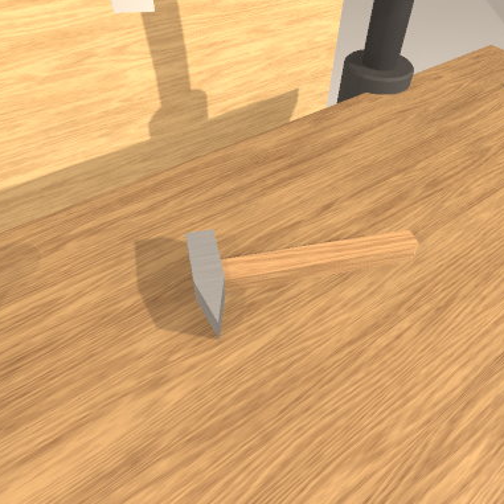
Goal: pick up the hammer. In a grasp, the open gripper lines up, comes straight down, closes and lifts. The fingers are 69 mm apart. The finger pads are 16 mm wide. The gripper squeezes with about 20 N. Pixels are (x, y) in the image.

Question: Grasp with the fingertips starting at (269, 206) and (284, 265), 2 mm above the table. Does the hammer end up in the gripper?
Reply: No
